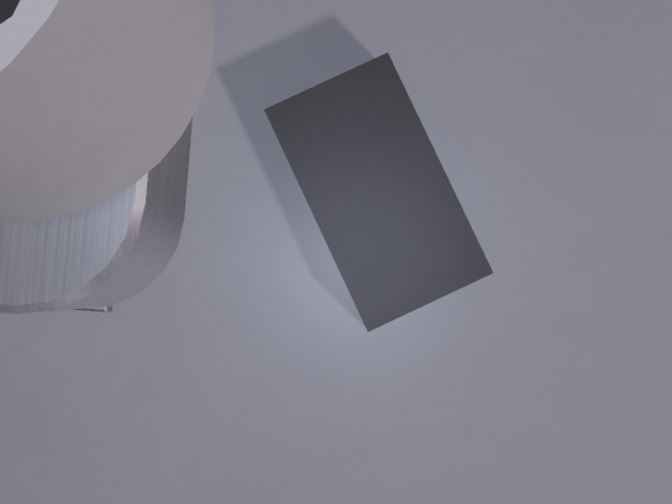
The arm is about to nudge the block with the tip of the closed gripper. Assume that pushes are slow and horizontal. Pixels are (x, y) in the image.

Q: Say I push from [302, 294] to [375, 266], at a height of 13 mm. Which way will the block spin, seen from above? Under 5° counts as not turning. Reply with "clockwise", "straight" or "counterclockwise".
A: counterclockwise

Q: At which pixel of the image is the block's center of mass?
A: [376, 194]

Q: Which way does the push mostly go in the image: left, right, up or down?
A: right
